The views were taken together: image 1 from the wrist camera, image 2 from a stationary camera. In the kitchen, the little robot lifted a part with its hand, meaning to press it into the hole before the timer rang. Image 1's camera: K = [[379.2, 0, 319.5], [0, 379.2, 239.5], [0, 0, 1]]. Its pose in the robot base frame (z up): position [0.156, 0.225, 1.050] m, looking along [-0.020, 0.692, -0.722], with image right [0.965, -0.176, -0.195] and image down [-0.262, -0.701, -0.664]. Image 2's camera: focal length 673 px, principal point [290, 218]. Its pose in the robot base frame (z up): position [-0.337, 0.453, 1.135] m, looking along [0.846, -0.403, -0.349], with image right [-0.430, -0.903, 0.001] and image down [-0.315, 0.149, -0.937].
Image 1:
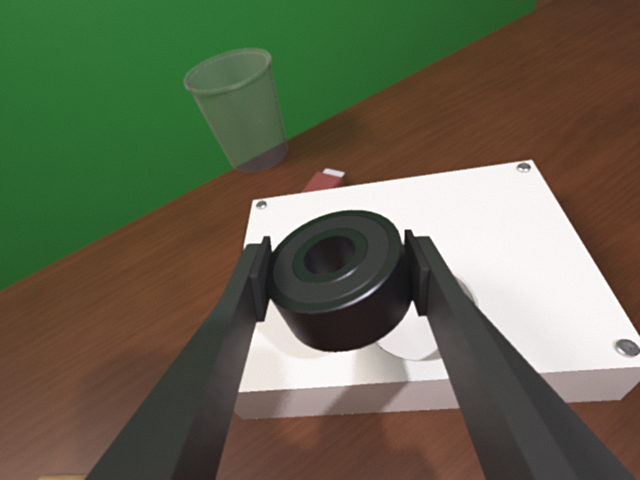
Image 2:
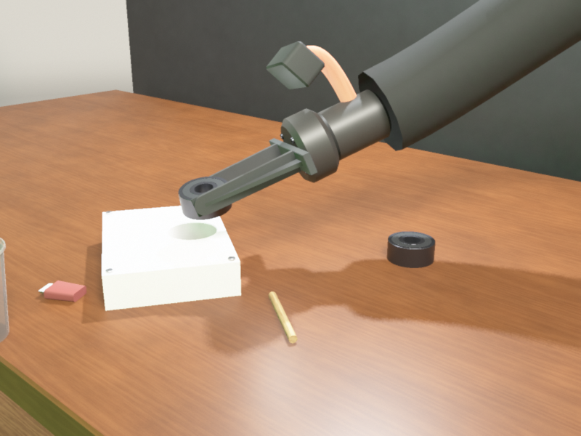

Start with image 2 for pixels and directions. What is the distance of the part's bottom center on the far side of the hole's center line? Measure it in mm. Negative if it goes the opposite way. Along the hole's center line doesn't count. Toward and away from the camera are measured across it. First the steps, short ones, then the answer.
Image 2: bottom at [207, 207], hole at [192, 230]
Image 1: bottom at [347, 294], hole at [417, 306]
Let g be the gap along the axis, d the offset away from image 2's camera, and s the offset to the right in image 2
s ≈ 13.1 mm
In image 2 it looks 18.2 mm out along the axis: 0.93 g + 0.36 d = 18.2
In image 1 it looks -20.8 mm across the axis (right is positive): 1.0 d + 0.03 s = -20.8
Solving: g = 27.8 mm, d = -21.2 mm
So: -21.2
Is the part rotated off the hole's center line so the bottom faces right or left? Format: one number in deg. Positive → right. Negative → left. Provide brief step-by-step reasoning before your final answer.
Bottom at [207, 207]
10 mm back along its center line: [205, 196]
If it were straight, that would be at [206, 195]
The difference has a component of 1.5 px left
At about 1.25 px/mm, that's 1.5 / 1.25 = 1.2 mm
Its top leans asin(1.2 / 10) = 7° that way, so its bottom points right
So: 7
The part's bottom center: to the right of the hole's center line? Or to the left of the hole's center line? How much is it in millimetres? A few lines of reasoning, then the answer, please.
Bottom at [207, 207], hole at [192, 230]
Gap along the axis ≈ 27.8 mm
Pushed straight in, it lands at [208, 238]
Its miss has a component of 15.8 px right
Scale that way ≈ 1.2 px/mm
Offset = 15.8 / 1.2 = 13.2 mm
So: 13.2 mm right
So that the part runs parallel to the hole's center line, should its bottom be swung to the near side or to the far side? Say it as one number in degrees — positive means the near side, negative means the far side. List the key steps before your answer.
If it were straight, the part would be seen about 71° from end-on
It's seen about 61° from end-on
Its top leans 71 - 61 = 10° to the near side, so its bottom points to the far side
So: 10
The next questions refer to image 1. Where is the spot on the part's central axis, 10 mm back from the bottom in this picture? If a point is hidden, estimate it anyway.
[337, 272]
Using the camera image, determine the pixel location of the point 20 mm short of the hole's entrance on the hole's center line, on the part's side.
[416, 273]
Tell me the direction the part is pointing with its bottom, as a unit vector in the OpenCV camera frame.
[0.34, 0.73, 0.59]
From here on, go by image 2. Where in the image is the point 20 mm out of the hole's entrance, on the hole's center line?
[191, 208]
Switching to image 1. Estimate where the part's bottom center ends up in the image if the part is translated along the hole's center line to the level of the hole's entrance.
[358, 337]
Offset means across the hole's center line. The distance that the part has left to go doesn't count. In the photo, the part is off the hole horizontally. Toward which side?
The left side
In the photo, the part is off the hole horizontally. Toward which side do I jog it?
The right side
